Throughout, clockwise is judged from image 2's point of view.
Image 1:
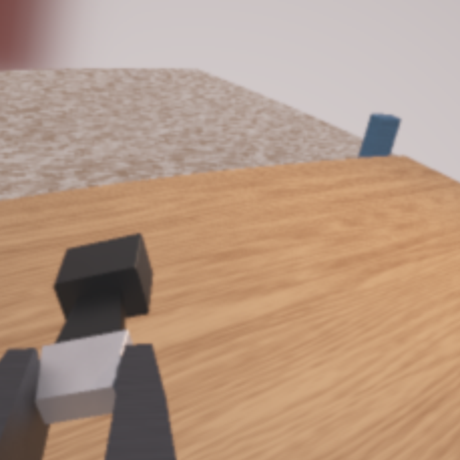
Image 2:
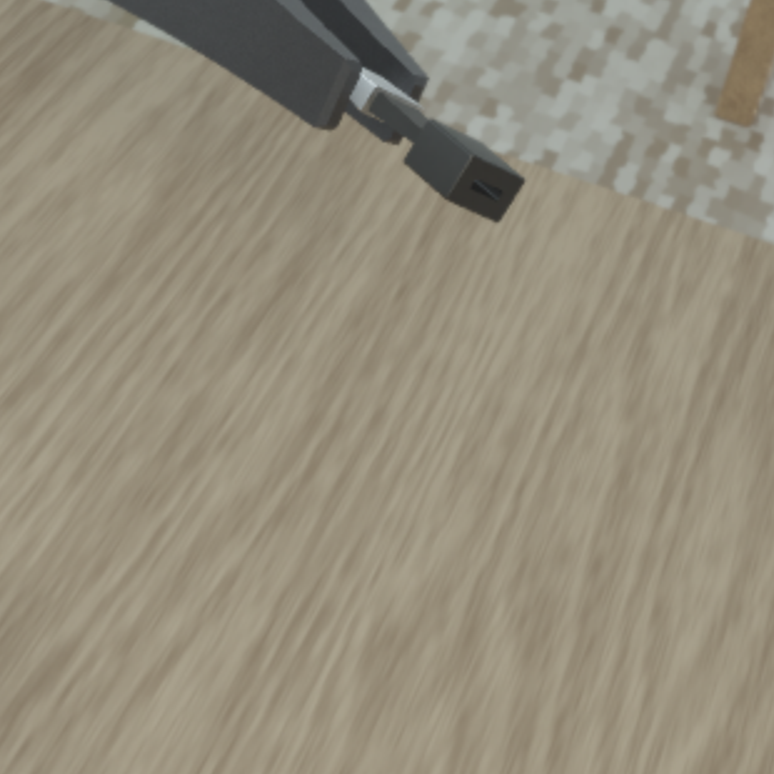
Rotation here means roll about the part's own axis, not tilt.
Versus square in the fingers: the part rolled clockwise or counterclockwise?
clockwise
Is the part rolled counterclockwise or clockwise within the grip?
clockwise
